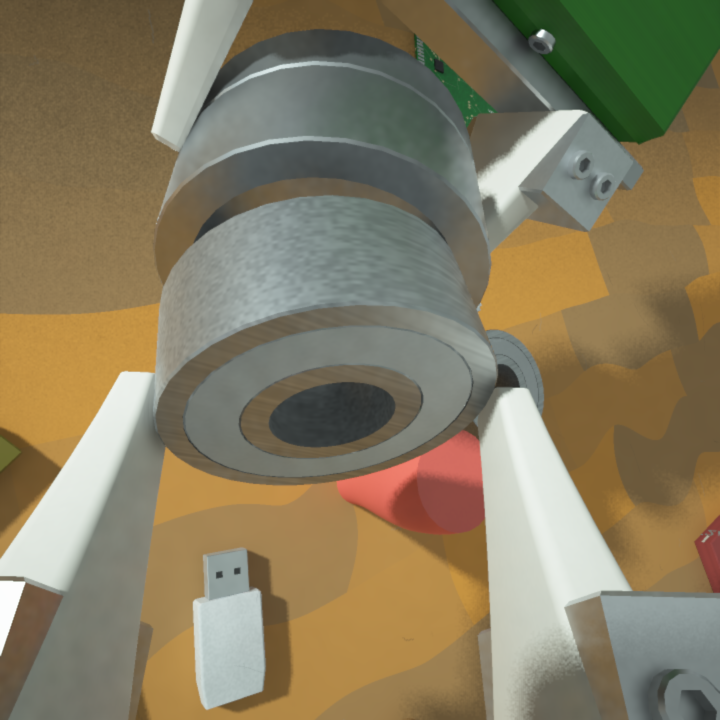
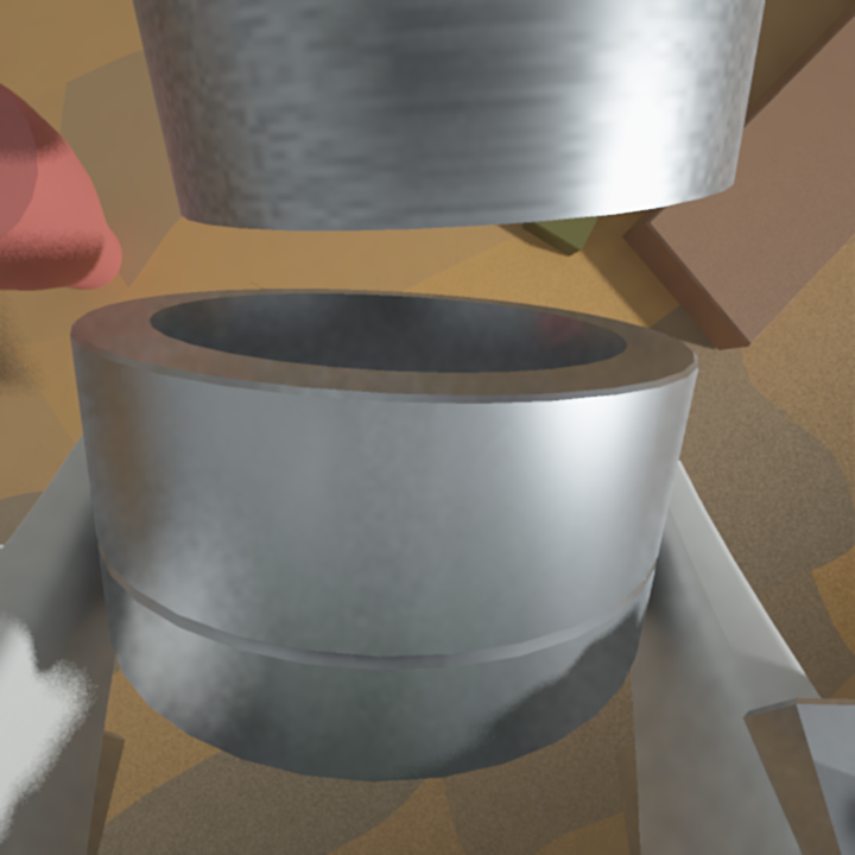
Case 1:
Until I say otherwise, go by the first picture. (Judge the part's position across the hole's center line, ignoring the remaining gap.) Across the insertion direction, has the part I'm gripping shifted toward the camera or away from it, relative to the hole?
It has shifted toward the camera.
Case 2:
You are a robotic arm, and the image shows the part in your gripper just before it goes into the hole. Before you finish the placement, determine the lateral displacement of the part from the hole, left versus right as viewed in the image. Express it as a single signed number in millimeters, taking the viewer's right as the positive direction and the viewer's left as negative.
-0.9 mm
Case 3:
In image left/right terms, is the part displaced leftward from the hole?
Yes
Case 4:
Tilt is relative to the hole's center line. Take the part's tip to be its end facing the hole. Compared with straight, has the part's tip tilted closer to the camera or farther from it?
Farther from the camera.
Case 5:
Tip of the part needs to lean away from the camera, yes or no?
No
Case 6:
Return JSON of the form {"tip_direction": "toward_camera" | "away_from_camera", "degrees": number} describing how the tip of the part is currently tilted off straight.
{"tip_direction": "away_from_camera", "degrees": 3}
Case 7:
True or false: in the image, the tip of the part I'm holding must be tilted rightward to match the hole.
True
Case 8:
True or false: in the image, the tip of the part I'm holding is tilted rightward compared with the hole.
False
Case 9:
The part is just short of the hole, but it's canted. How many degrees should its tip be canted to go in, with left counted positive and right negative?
-10°
